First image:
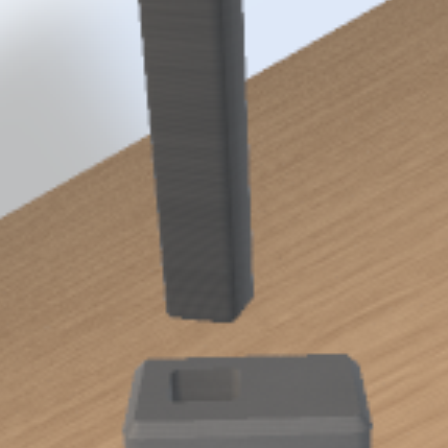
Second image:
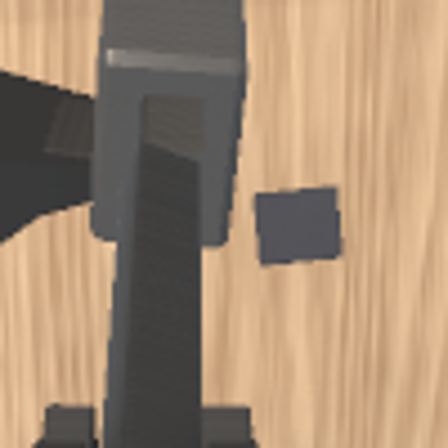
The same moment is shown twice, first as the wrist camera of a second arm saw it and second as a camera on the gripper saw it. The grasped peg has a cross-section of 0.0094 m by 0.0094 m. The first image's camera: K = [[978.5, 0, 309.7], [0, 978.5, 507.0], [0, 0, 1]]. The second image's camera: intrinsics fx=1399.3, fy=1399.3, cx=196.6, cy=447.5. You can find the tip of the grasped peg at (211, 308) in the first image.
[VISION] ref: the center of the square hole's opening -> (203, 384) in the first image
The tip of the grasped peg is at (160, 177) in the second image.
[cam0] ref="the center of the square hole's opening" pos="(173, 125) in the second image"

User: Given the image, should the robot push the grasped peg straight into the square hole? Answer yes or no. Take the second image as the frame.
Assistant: No. Turn the grasped peg 17 deg anticlockwise, as seen from its rear end. Shift the grasped peg 2 mm to the right and 2 mm toward the viewer. Then push it straight in.

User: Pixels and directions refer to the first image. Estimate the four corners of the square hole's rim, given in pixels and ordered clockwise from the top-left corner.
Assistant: (170, 370), (239, 368), (238, 400), (166, 402)

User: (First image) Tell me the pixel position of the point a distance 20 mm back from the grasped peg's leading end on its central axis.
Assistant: (201, 148)

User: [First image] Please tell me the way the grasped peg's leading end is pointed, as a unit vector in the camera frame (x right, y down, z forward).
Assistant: [0.00, 0.83, 0.56]

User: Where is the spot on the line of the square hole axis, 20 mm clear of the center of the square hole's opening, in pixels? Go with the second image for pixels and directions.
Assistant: (171, 199)

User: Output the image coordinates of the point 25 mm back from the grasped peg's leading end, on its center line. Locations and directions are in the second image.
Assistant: (156, 281)

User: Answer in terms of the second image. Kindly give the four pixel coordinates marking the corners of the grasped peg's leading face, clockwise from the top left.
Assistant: (143, 143), (198, 163), (176, 210), (122, 191)

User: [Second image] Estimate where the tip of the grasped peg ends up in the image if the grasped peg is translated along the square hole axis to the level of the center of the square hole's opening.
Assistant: (161, 134)

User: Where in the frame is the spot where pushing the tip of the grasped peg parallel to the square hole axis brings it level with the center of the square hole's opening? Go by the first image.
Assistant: (216, 389)

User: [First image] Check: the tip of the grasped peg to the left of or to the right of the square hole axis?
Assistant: Right
